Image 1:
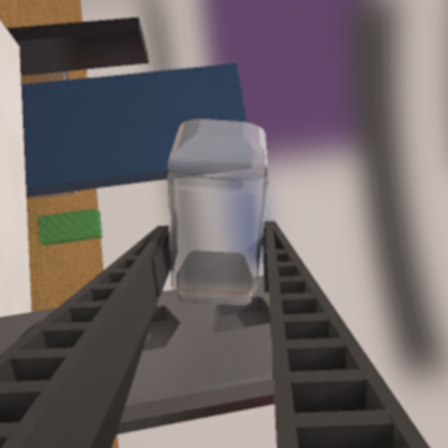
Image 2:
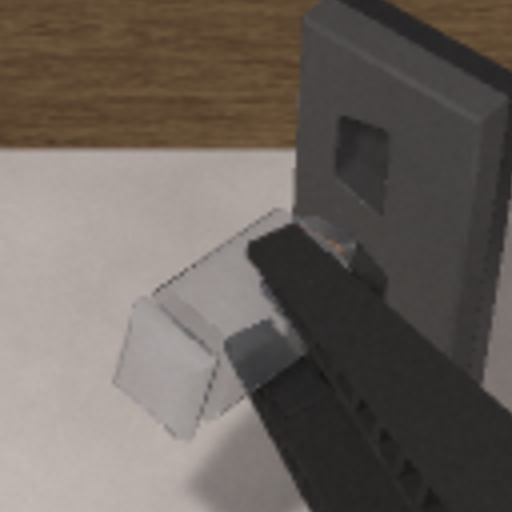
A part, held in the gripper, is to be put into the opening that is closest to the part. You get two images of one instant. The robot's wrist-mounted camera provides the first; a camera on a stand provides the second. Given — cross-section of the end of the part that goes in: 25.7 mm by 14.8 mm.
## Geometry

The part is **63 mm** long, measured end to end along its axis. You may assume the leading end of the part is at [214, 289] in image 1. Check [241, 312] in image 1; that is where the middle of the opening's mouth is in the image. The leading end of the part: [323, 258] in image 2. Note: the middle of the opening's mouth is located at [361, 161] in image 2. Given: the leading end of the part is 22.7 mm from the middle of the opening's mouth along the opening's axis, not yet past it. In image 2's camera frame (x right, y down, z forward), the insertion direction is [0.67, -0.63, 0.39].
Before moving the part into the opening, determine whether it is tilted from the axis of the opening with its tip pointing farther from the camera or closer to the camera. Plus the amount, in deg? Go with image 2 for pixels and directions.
6 degrees farther
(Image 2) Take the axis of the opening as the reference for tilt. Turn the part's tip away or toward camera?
toward
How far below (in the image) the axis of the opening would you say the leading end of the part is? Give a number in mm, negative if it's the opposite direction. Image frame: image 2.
11
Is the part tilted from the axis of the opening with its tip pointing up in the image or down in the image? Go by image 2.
down
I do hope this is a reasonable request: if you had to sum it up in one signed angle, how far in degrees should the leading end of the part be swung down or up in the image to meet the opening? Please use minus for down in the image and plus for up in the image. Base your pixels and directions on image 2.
+4°
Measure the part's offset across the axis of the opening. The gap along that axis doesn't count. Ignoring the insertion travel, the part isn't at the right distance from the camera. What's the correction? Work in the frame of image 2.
Bring it closer to the camera.
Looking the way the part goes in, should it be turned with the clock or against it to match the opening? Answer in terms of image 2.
Against it
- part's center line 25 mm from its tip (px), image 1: [217, 234]
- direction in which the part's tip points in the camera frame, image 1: [-0.08, 0.83, 0.55]
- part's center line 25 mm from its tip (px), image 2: [254, 306]
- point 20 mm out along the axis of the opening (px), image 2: [306, 207]
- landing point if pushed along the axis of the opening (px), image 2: [383, 206]
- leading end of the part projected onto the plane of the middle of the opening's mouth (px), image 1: [220, 331]
